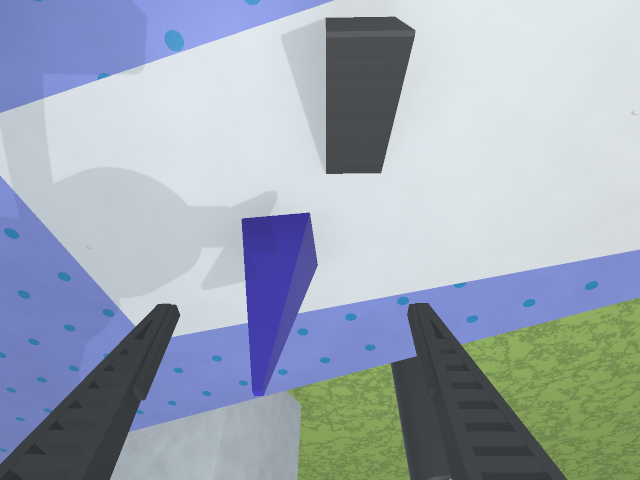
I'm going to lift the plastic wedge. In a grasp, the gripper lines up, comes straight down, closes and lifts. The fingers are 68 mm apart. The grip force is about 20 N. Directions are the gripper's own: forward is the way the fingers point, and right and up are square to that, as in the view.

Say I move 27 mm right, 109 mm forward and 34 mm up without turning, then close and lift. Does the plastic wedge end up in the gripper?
Yes.

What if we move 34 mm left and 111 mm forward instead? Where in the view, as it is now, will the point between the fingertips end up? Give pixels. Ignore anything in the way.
(244, 155)

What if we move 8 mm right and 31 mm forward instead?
(321, 245)

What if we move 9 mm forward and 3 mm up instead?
(294, 280)

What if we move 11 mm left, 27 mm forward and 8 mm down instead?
(268, 269)

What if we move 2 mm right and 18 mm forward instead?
(303, 269)

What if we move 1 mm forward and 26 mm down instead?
(297, 357)

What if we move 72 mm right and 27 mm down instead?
(510, 362)

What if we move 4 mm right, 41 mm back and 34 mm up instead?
(286, 356)
